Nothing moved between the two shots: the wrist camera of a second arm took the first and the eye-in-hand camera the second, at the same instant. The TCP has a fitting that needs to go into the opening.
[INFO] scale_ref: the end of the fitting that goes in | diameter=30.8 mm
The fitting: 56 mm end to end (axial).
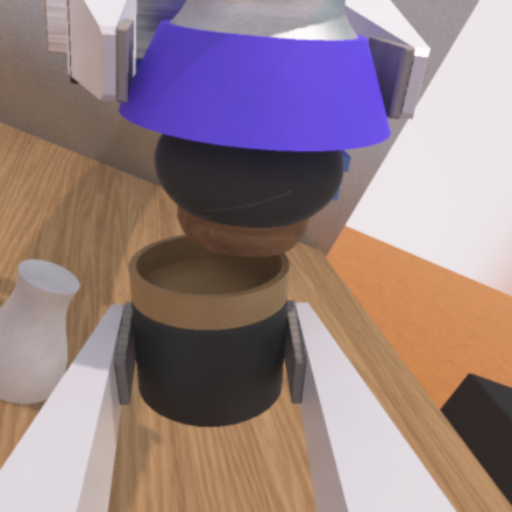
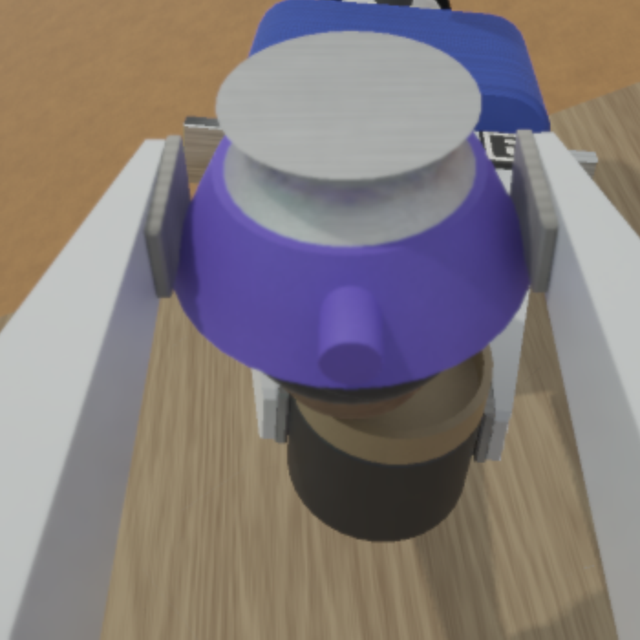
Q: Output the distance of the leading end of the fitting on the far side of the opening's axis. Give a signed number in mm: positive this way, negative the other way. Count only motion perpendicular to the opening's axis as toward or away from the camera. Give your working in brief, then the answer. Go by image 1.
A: Image 1: leading end at (240, 233), opening at (208, 261)
Image 2: leading end at (352, 356), opening at (392, 352)
Let g be the gap along the axis, d the offset away from image 1's camera, and s the offset to the right in image 1
s ≈ 7.5 mm
In image 1 it looks 6.7 mm out along the axis: 0.92 g + 0.4 d - 0.01 s = 6.7
In image 2 it looks -1.9 mm out along the axis: 0.64 g - 0.76 d - 0.06 s = -1.9
Solving: g = 4.8 mm, d = 5.9 mm
So: 5.9
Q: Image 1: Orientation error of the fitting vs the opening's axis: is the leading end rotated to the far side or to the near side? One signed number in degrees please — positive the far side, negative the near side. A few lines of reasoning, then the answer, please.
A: Leading end at (240, 233)
30 mm back along its center line: (254, 102)
If it were straight, that would be at (242, 101)
The difference has a component of 0.3 px to the near side
At about 0.79 px/mm, that's 0.3 / 0.79 = 0.4 mm
Its rear end leans asin(0.4 / 30) = 1° that way, so its leading end points to the far side
So: 1
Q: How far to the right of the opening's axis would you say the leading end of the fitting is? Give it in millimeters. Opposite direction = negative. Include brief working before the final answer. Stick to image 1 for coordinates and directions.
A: Leading end at (240, 233), opening at (208, 261)
Gap along the axis ≈ 4.8 mm
Pushed straight in, it lands at (240, 251)
Its miss has a component of 31.3 px right
Scale that way ≈ 4.18 px/mm
Offset = 31.3 / 4.18 = 7.5 mm
So: 7.5
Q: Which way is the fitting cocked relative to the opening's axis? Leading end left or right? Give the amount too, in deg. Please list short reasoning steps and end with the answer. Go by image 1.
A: Leading end at (240, 233)
30 mm back along its center line: (254, 102)
If it were straight, that would be at (242, 101)
The difference has a component of 12.2 px right
At about 4.68 px/mm, that's 12.2 / 4.68 = 2.6 mm
Its rear end leans asin(2.6 / 30) = 5° that way, so its leading end points left
So: Left, 5 deg
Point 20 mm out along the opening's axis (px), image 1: (207, 177)
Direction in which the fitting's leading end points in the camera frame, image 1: [-0.07, 0.87, 0.50]
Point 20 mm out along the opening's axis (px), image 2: (404, 277)
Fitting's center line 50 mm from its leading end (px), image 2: (348, 129)
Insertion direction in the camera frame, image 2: [-0.06, 0.79, 0.61]
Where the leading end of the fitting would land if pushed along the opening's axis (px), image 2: (350, 372)
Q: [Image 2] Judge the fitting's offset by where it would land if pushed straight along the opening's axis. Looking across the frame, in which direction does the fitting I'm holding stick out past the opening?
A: To the left.
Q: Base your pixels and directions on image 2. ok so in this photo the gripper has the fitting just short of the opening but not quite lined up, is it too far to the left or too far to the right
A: too far to the left
